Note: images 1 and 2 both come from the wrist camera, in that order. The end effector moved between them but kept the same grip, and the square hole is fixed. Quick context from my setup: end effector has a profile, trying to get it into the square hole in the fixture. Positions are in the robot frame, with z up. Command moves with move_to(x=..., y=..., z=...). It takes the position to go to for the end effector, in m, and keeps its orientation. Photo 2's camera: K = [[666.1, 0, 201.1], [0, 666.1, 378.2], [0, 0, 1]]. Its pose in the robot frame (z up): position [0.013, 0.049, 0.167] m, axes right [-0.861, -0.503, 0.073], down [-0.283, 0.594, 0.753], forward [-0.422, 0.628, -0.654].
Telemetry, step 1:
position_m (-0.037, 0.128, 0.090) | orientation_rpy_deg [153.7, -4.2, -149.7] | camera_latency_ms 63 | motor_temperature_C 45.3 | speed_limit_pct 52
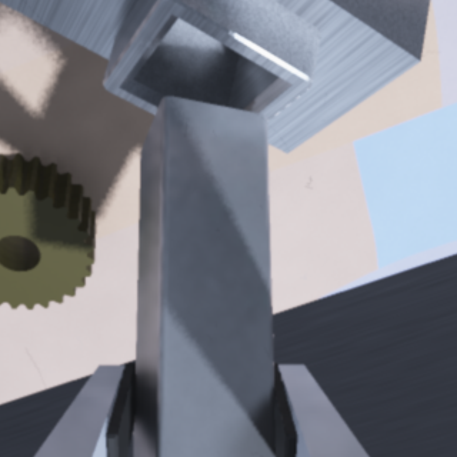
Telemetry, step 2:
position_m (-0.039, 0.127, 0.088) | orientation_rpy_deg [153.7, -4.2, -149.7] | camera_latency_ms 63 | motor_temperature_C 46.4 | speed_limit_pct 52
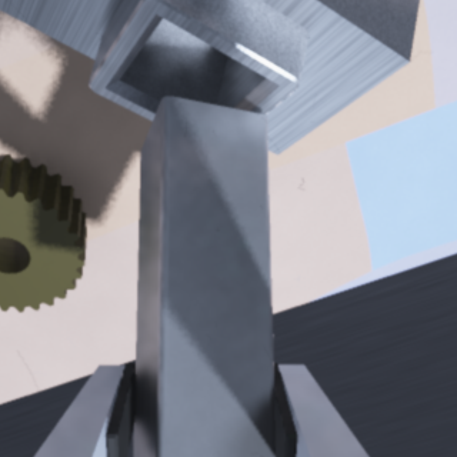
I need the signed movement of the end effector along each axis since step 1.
(-0.002, -0.001, -0.002)
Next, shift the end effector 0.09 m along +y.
move_to(x=-0.039, y=0.217, z=0.088)
